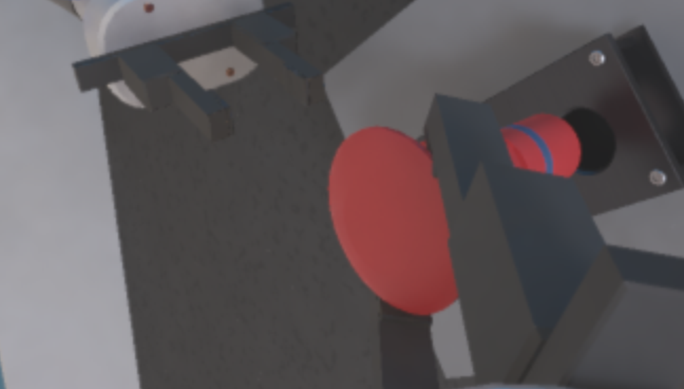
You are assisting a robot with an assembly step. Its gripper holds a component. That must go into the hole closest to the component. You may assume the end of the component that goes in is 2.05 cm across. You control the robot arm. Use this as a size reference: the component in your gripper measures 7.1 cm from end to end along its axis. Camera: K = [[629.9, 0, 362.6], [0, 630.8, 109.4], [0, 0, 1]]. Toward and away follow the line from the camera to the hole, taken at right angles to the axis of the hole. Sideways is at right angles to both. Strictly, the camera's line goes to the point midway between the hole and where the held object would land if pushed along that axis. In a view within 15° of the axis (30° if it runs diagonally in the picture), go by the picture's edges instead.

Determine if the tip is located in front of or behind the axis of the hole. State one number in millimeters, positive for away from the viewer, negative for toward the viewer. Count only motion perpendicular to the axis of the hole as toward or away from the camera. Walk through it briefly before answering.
Tip at (550, 146), hole at (582, 141)
Gap along the axis ≈ 21.5 mm
Pushed straight in, it lands at (586, 130)
Its miss has a component of 8.4 px toward the viewer
Scale that way ≈ 2.77 px/mm
Offset = 8.4 / 2.77 = 3.0 mm
Answer: -3.0

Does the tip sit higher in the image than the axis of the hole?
Yes

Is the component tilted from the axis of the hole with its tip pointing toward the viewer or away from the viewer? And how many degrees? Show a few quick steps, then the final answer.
Tip at (550, 146)
50 mm back along its center line: (438, 199)
If it were straight, that would be at (440, 193)
The difference has a component of 5.0 px away from the viewer
At about 2.86 px/mm, that's 5.0 / 2.86 = 1.7 mm
Its back end leans asin(1.7 / 50) = 2° that way, so its tip points toward the viewer
Answer: 2° toward

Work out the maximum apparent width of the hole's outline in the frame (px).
66

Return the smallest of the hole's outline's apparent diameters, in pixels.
56

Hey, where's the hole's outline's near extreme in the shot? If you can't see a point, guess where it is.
(609, 129)

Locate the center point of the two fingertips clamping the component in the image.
(423, 202)

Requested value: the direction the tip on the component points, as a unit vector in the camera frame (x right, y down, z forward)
[0.74, -0.23, 0.63]

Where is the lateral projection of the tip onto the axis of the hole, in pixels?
(546, 157)
